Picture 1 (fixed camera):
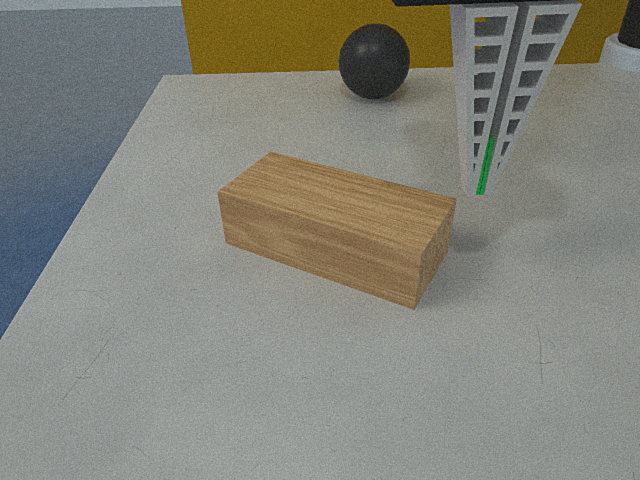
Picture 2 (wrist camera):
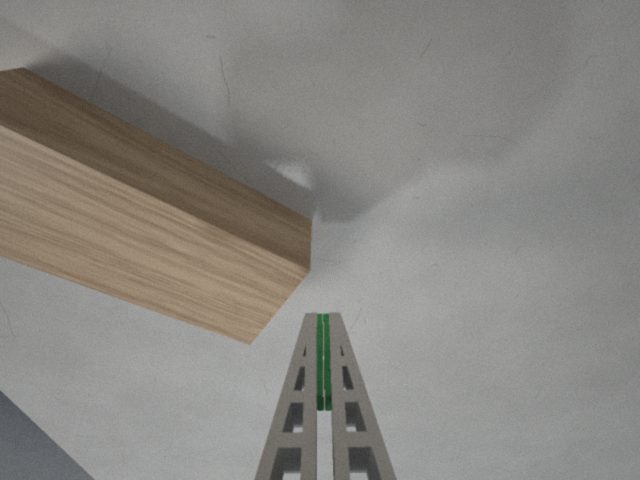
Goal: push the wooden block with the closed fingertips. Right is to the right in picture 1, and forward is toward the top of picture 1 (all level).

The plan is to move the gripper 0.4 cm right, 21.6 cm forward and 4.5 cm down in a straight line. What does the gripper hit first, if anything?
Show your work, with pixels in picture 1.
Path of the gripper's tip: [476, 190] to [416, 107]
Height above the table: 5.2 cm to 0.7 cm
Nothing is in the way.
Answer: Nothing
